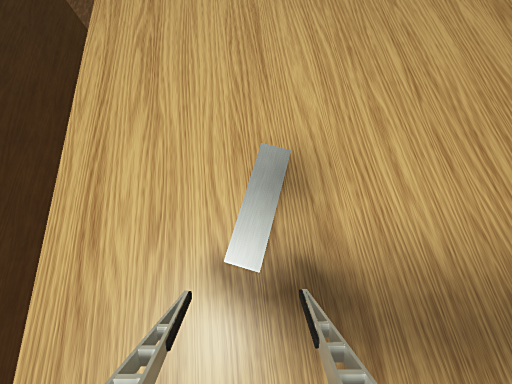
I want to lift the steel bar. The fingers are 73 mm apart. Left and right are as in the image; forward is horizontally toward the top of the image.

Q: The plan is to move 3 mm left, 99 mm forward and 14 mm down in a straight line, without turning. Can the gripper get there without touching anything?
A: Yes.
